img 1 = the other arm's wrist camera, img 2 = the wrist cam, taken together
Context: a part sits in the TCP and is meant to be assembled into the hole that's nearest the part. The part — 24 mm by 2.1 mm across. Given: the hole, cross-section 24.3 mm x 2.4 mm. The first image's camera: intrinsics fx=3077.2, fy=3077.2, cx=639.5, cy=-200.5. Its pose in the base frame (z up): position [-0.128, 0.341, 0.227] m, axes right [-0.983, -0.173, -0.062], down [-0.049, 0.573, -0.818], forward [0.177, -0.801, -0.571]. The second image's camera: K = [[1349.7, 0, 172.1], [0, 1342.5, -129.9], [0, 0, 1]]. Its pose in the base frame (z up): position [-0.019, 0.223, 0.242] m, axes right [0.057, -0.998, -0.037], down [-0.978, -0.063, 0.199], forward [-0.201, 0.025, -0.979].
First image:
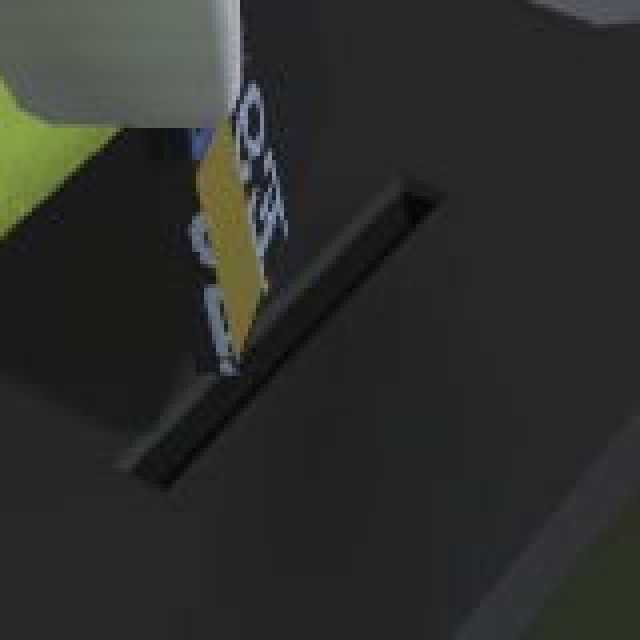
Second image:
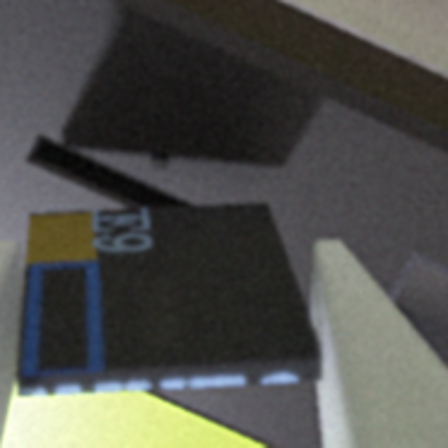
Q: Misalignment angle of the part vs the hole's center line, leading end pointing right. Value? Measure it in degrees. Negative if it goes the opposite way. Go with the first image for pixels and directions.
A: +1
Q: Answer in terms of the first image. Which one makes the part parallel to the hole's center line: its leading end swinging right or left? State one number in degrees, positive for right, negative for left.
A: -1
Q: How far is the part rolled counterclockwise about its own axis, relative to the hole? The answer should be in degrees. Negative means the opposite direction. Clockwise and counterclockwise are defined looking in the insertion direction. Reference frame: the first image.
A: +26
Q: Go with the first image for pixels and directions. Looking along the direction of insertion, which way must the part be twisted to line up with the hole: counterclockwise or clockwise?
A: clockwise
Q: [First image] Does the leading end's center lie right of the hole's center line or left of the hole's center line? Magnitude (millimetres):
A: Left, 0.1 mm
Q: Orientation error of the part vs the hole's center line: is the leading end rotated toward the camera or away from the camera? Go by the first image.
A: Toward
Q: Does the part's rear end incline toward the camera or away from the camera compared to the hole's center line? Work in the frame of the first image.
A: Away
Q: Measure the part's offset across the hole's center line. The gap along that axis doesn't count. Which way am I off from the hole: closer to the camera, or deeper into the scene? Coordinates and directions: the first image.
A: Deeper into the scene.
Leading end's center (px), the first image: (269, 231)
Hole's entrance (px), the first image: (288, 323)
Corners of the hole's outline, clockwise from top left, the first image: (401, 181), (436, 195), (162, 481), (126, 464)
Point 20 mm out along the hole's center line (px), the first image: (237, 35)
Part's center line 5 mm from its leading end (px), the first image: (253, 153)
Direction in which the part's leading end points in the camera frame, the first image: [0.11, 0.88, 0.47]
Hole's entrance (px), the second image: (141, 197)
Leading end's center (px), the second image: (149, 216)
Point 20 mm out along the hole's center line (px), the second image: (128, 293)
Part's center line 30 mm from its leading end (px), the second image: (170, 364)
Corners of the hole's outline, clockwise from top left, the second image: (41, 139), (251, 234), (241, 253), (32, 158)
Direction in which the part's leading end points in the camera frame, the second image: [-0.07, -0.14, 0.99]
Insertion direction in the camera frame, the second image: [0.04, -0.20, 0.98]
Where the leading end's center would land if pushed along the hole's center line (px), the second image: (152, 192)
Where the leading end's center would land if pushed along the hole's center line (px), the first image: (283, 308)
